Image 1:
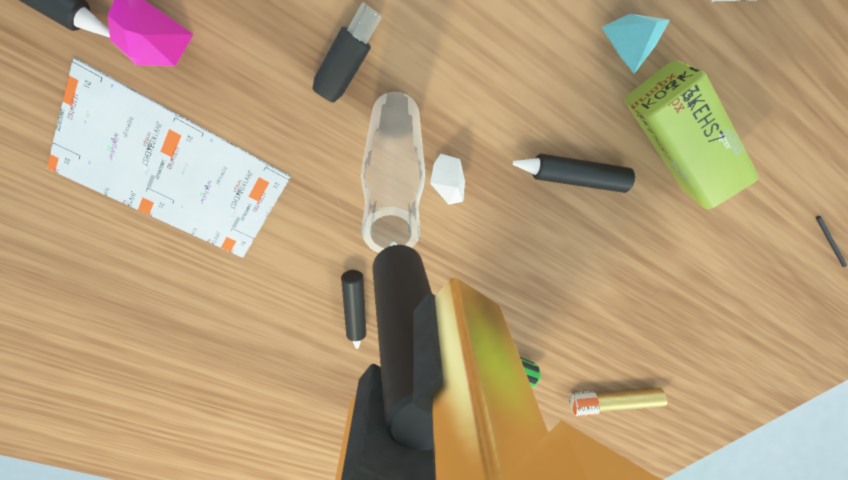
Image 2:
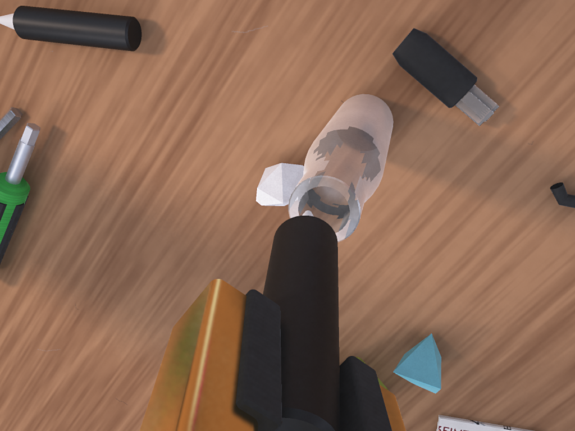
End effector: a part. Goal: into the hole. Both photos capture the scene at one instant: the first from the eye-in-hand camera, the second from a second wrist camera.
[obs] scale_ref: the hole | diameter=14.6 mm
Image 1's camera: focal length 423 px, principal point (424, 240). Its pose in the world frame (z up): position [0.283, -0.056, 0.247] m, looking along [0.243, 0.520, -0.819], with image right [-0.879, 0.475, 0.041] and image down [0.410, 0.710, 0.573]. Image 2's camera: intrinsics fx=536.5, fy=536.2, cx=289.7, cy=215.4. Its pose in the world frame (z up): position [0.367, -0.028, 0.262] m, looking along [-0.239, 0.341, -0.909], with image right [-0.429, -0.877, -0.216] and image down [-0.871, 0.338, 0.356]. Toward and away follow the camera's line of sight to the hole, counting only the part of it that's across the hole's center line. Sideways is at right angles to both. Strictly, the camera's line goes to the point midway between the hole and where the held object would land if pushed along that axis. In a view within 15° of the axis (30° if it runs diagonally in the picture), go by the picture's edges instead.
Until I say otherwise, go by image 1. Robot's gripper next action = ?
Swing the part's back end 5.7 degrees left and 9.1 degrees away from the camera, pivoting on its tip. Move the part 4 mm towards the camera. Then push it straight in.
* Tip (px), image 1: (393, 244)
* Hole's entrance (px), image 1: (390, 232)
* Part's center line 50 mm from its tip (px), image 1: (410, 334)
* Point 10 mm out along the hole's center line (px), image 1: (390, 249)
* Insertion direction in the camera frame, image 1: [-0.04, -0.57, 0.82]
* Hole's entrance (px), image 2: (323, 211)
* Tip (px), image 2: (308, 213)
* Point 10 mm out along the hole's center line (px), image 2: (317, 224)
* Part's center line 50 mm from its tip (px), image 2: (297, 332)
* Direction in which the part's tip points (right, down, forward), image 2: [0.07, -0.47, 0.88]
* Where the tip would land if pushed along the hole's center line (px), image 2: (309, 212)
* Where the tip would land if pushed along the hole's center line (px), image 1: (393, 242)
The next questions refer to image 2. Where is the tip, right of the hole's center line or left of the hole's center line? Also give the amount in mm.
Left, 4 mm
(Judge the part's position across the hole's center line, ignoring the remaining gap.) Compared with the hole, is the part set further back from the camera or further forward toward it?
Further back
